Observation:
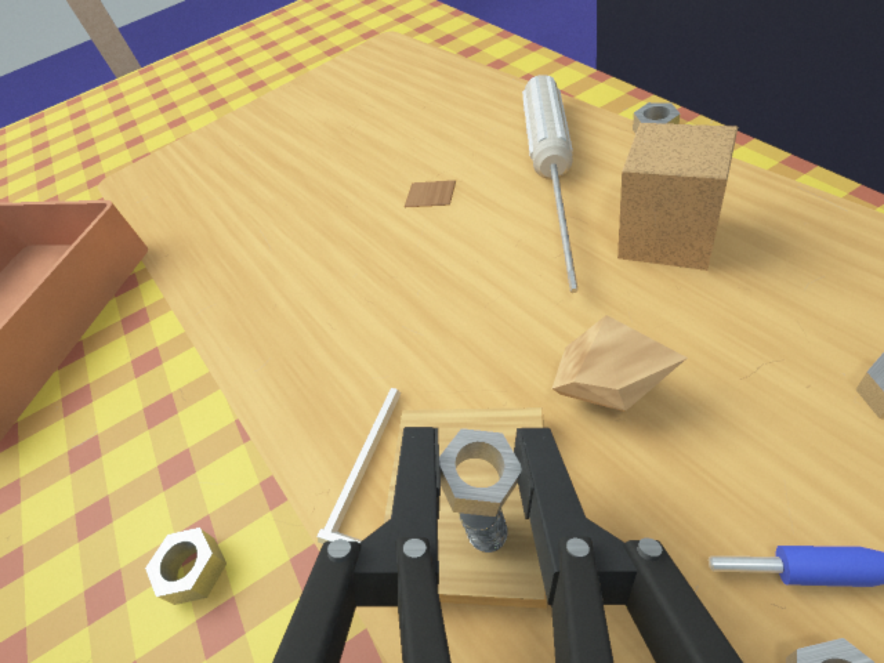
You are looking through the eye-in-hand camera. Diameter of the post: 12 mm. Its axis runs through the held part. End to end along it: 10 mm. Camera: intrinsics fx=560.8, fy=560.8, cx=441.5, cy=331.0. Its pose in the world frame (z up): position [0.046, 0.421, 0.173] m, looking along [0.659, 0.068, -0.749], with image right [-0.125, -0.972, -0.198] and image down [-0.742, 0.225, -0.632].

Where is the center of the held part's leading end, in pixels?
[476, 480]
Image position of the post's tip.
[478, 508]
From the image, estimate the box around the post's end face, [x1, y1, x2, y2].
[457, 488, 500, 529]
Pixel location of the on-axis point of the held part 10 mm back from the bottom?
[479, 464]
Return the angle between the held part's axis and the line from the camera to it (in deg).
24°
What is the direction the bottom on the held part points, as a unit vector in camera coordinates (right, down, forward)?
[-0.04, 0.61, 0.79]
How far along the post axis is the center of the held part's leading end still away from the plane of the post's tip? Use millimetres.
4.0 mm
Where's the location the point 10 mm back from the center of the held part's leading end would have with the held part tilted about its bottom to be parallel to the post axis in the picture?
[470, 463]
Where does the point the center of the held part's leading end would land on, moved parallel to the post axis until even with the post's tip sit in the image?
[478, 486]
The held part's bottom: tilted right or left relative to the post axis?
Left
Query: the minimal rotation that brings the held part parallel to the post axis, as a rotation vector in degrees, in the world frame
[-14, 4, 0]
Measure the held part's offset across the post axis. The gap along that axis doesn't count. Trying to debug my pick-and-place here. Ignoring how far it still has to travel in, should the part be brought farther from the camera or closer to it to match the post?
Closer
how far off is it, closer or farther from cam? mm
farther, 6.0 mm
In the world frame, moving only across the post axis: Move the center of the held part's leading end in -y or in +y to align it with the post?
+y
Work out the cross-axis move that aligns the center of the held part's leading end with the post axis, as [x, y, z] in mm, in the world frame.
[-6.3, 1.0, 0.0]
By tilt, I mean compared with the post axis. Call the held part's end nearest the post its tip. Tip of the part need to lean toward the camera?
Yes
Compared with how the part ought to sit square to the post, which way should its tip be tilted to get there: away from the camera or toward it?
Toward it
